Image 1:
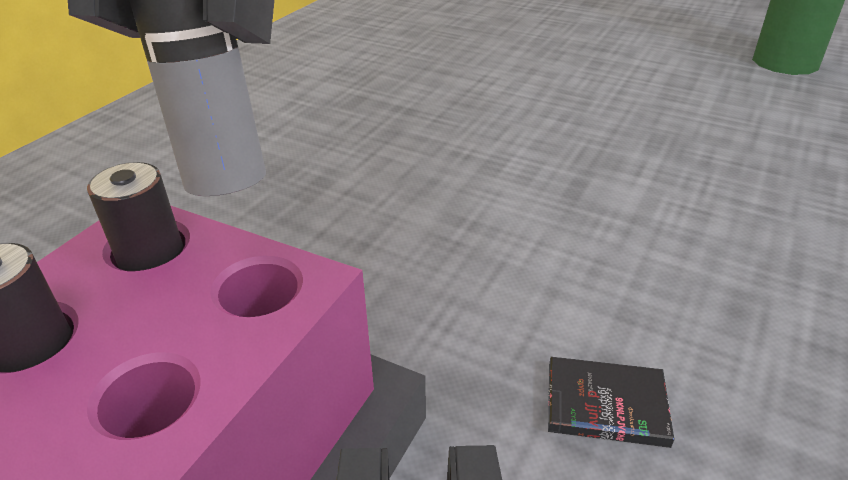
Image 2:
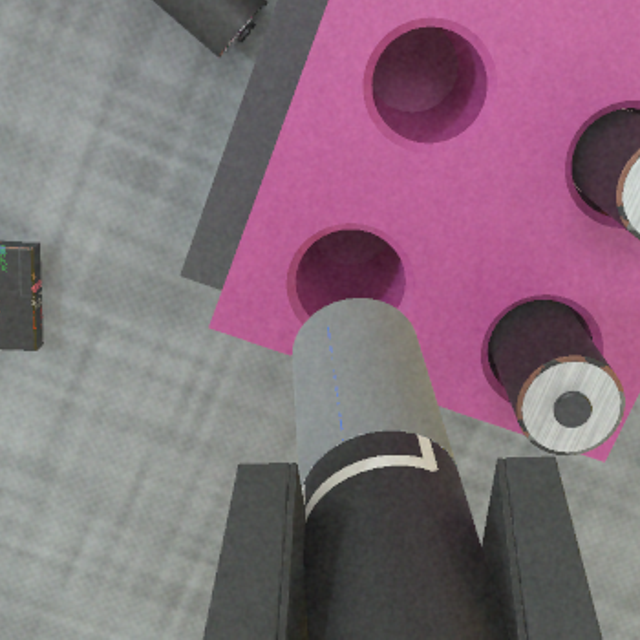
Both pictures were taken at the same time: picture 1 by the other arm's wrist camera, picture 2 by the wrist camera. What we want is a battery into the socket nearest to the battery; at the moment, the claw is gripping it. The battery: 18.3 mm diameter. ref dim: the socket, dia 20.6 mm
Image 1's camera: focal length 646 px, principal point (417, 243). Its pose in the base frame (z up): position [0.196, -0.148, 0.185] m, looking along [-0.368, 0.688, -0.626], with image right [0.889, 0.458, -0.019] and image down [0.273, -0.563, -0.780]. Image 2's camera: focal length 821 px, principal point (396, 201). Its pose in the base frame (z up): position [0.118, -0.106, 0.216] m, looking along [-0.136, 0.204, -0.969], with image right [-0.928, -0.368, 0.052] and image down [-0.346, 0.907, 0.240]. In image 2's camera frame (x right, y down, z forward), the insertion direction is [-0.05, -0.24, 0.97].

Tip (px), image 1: (225, 180)
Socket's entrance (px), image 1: (257, 284)
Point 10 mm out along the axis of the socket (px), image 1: (250, 255)
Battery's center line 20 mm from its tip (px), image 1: (203, 93)
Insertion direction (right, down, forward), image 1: [0.02, 0.78, 0.63]
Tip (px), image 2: (355, 351)
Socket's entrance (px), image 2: (350, 285)
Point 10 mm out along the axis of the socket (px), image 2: (350, 304)
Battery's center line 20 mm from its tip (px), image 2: (372, 443)
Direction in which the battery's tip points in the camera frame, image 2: [-0.15, -0.40, 0.90]
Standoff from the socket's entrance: 33.5 mm
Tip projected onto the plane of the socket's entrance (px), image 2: (354, 275)
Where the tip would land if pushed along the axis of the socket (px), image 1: (252, 289)

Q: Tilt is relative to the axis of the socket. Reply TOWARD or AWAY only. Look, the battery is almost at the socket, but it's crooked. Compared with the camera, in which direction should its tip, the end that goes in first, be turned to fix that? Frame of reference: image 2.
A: AWAY

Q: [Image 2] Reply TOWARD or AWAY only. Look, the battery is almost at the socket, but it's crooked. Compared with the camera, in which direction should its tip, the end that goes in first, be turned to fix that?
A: AWAY

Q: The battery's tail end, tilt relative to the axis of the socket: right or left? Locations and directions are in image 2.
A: Right

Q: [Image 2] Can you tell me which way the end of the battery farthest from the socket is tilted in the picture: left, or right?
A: Right

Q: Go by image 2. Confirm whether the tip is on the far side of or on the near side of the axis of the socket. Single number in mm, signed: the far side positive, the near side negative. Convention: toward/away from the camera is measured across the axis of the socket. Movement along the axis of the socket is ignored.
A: -1.8

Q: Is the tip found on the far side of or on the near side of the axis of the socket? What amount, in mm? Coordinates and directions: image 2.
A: 1.8 mm to the near side

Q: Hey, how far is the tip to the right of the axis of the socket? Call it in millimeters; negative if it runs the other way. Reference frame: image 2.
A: 0.7
